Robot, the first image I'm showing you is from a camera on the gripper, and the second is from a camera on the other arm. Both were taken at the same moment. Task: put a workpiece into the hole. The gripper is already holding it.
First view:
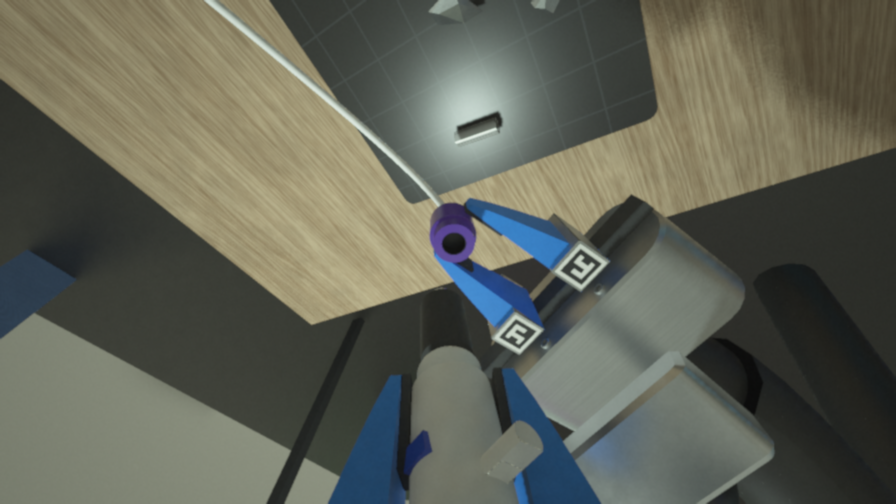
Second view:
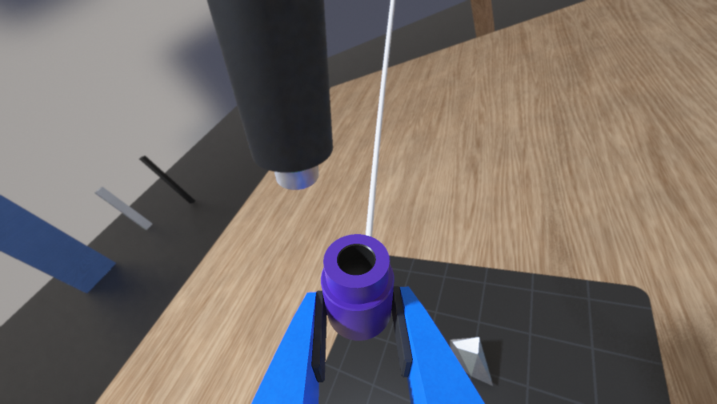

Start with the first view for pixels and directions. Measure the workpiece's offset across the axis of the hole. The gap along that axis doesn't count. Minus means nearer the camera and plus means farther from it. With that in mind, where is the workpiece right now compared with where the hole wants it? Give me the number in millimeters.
+7.9 mm
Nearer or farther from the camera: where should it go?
nearer
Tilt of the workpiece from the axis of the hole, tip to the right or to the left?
left
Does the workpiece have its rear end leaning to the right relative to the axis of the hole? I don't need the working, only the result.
yes
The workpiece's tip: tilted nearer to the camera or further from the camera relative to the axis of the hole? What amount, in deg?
1° further
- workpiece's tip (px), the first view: [441, 297]
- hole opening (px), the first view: [454, 243]
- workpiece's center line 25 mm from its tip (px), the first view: [446, 346]
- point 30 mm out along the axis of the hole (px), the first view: [459, 282]
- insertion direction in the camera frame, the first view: [-0.02, -0.42, 0.91]
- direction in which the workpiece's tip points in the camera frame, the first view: [-0.06, -0.40, 0.91]
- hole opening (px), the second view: [356, 258]
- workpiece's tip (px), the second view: [298, 177]
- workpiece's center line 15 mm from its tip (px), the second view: [284, 97]
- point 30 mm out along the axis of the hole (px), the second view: [350, 152]
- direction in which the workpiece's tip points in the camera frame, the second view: [0.00, 0.74, 0.67]
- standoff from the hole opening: 25.5 mm
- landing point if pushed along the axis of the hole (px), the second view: [315, 261]
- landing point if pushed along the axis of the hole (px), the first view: [439, 263]
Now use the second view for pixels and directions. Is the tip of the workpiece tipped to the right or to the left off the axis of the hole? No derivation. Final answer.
left
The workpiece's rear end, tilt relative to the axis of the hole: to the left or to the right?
right
